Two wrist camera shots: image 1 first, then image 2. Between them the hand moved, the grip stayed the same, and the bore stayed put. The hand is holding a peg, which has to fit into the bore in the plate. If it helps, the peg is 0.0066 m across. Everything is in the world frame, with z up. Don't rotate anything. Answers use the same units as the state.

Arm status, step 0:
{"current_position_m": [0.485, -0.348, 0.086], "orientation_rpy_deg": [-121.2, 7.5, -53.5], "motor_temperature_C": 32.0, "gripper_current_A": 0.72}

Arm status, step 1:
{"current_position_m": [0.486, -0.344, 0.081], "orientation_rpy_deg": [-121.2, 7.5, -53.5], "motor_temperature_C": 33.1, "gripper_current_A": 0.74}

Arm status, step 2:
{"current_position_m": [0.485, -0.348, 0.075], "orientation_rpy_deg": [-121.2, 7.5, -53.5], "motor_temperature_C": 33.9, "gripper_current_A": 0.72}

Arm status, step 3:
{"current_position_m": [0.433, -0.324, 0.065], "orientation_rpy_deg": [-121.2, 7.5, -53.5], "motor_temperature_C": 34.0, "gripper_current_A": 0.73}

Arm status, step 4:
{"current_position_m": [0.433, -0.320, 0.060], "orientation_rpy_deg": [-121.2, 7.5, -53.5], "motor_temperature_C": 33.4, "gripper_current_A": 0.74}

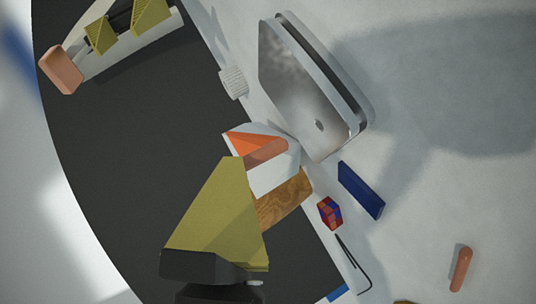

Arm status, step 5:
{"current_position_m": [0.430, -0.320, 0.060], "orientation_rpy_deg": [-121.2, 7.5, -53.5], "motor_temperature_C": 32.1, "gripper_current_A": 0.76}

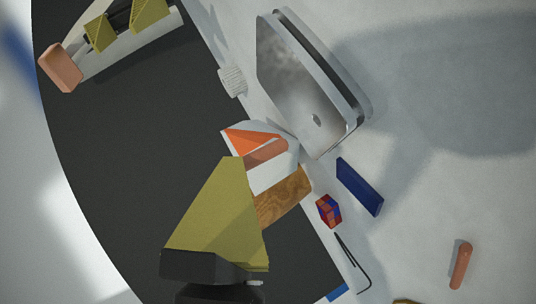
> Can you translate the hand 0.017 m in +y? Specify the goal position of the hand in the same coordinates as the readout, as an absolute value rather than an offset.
[0.430, -0.303, 0.060]

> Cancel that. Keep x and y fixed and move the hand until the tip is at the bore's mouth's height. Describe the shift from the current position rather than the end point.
[0.000, 0.000, -0.020]
